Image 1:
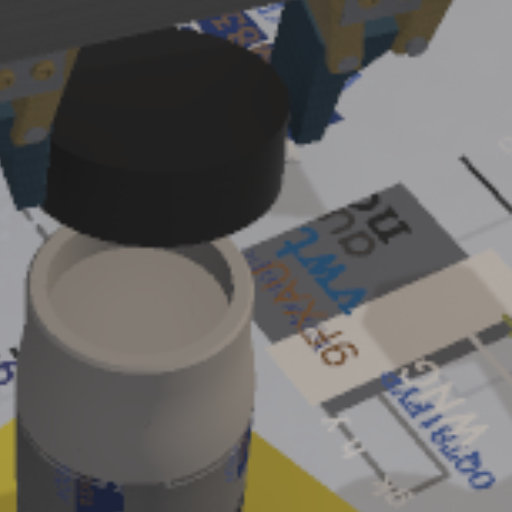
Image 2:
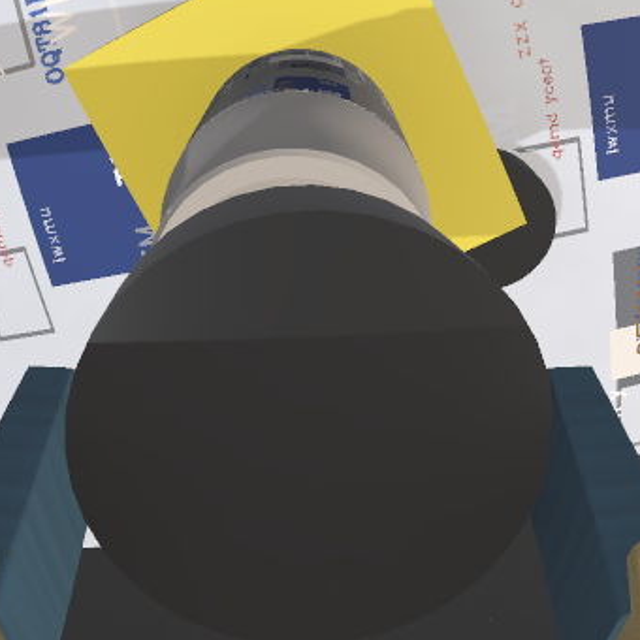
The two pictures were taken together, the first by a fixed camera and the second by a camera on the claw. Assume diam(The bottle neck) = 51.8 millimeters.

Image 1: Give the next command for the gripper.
Swing the gripped cap's tail end 10.5° toward the camera, pivoting on its leading end. Shift the gripped cap 0.0015 m left and 0.0020 m toward the camera. Then push it straight on.
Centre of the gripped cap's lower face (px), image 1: (151, 171)
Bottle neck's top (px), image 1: (139, 284)
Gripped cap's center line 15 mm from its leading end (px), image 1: (155, 111)
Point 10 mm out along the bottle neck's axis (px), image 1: (141, 253)
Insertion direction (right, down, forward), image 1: [0.00, 0.59, 0.81]
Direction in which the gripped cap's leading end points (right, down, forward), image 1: [-0.01, 0.72, 0.69]
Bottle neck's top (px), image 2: (292, 295)
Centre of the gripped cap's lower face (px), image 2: (303, 393)
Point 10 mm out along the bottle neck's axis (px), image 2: (291, 322)
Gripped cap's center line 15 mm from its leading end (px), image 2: (311, 442)
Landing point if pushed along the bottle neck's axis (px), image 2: (305, 288)
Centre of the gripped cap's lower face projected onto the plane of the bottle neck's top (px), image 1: (146, 277)

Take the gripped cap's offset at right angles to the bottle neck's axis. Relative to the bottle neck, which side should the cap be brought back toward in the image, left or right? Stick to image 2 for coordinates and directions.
Left

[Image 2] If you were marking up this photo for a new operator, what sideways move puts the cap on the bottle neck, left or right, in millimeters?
Left, 2.1 mm

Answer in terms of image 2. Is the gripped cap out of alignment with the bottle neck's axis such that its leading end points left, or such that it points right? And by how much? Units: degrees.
Left, 3.6°

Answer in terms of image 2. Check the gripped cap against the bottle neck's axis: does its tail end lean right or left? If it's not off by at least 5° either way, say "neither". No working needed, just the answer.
neither
